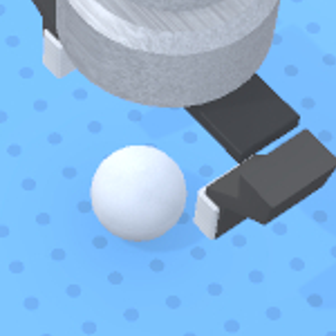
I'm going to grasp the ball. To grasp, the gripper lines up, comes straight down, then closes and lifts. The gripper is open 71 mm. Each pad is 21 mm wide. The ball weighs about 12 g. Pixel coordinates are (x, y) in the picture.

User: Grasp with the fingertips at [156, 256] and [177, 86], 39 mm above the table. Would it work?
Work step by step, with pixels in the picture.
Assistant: Way in: clear.
Between the pads: nothing. They close 5 mm short of it.
Answer: No.
